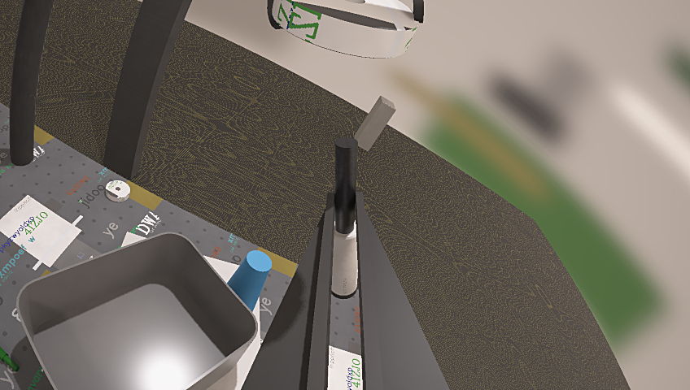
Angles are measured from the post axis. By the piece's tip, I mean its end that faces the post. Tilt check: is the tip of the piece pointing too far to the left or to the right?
left

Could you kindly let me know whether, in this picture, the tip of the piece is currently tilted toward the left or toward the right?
The tip is tilted toward the left.

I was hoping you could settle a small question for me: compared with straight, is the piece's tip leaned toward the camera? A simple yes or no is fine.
No

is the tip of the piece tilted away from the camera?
yes

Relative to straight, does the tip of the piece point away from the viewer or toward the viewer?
away

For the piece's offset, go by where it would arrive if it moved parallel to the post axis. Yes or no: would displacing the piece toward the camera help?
No

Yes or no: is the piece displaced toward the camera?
Yes

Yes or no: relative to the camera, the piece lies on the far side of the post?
No

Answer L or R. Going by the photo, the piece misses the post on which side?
L

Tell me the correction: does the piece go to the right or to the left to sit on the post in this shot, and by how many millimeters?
To the right, 2.0 millimeters
